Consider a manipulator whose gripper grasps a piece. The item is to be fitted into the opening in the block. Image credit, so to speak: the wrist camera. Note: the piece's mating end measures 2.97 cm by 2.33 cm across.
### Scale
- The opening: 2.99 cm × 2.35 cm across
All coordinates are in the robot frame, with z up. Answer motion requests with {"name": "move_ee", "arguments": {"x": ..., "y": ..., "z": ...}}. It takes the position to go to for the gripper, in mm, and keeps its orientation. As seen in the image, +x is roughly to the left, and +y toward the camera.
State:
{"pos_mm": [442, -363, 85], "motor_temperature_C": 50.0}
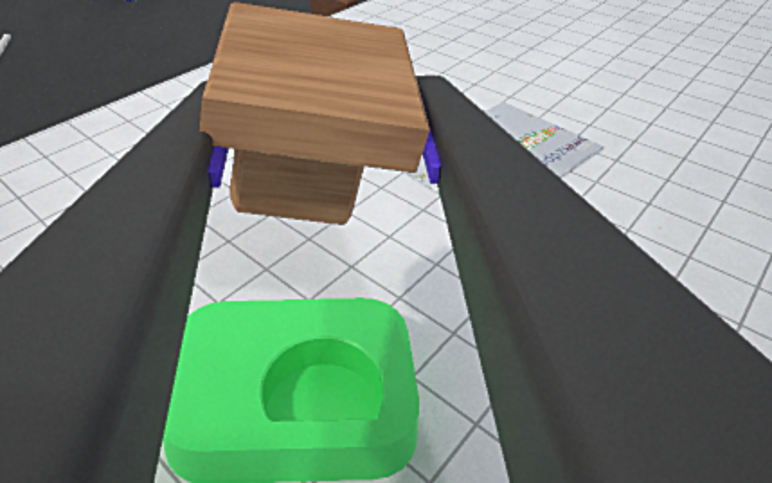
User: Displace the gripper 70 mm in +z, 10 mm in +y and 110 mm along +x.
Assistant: {"name": "move_ee", "arguments": {"x": 552, "y": -353, "z": 155}}
